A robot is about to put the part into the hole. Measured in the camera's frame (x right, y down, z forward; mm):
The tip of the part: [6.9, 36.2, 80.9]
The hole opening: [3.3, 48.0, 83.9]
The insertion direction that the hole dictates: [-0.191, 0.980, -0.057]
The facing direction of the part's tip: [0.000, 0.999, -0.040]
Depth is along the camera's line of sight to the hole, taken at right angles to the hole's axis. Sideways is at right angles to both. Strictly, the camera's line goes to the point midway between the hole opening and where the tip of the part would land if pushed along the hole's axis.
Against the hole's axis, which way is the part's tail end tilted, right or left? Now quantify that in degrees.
10.7° left

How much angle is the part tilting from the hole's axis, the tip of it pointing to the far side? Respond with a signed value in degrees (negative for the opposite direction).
2.6

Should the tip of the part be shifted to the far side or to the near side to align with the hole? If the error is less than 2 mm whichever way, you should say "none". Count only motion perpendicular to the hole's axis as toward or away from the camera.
far side

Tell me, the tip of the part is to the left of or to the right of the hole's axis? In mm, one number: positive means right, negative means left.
1.9
